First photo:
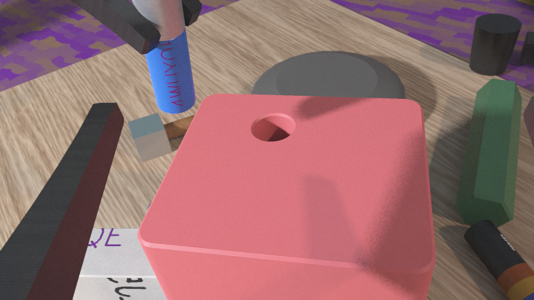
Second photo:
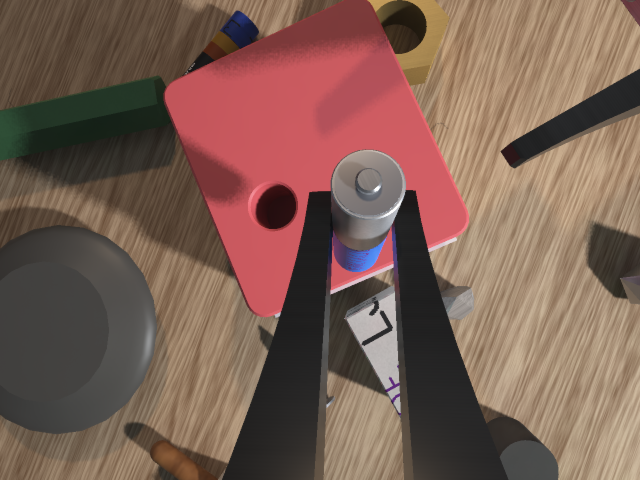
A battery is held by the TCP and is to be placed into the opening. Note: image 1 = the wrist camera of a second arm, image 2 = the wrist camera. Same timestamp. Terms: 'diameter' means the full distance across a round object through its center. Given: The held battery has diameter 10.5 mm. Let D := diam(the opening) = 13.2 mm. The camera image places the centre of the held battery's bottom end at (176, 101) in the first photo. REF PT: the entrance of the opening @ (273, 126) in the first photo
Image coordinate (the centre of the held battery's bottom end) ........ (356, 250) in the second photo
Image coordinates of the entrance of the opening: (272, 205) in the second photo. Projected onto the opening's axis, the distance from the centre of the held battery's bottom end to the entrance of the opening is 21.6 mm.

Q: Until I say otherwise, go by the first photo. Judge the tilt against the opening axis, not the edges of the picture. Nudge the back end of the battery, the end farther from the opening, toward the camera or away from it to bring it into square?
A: Away from it
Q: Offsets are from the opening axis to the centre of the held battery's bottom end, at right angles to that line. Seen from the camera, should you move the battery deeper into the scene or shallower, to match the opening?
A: Deeper
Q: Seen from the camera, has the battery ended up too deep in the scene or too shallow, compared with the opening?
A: Too shallow
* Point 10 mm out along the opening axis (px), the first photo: (270, 101)
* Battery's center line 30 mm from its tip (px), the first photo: (158, 4)
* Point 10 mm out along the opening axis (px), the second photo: (265, 200)
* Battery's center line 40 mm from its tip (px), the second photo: (366, 192)
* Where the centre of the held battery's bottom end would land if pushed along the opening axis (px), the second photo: (357, 252)
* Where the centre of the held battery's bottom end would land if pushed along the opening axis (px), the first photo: (193, 158)
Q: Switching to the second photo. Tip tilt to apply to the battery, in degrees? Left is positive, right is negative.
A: -3°
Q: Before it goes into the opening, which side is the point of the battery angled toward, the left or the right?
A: It's angled toward the left.
